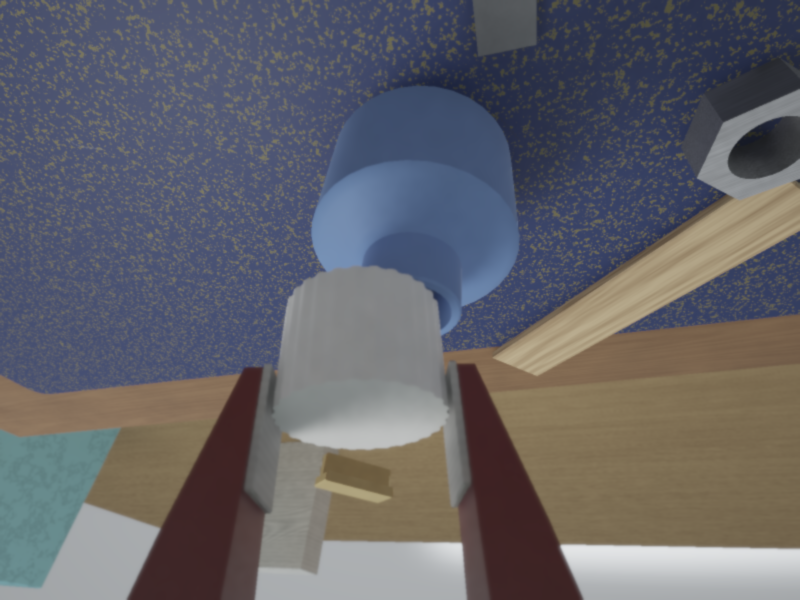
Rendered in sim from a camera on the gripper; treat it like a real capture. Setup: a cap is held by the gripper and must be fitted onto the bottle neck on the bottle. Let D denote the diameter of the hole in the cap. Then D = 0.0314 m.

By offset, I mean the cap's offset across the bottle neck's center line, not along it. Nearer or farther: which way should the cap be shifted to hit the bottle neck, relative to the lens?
Farther
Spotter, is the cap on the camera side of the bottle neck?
Yes
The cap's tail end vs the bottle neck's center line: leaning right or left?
right
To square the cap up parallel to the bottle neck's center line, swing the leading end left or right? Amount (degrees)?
right, 7.2°
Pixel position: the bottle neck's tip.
(407, 312)
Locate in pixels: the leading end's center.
(363, 315)
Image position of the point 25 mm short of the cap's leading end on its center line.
(361, 410)
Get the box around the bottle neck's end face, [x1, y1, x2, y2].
[356, 278, 459, 340]
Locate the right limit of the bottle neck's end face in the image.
(458, 319)
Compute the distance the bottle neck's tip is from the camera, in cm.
12.7 cm
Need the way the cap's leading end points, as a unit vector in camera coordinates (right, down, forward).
[-0.04, -0.80, 0.60]
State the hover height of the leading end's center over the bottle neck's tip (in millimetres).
10 mm
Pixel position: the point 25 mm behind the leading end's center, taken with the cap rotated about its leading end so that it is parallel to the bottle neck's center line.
(347, 408)
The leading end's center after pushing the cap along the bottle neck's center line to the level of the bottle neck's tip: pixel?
(368, 283)
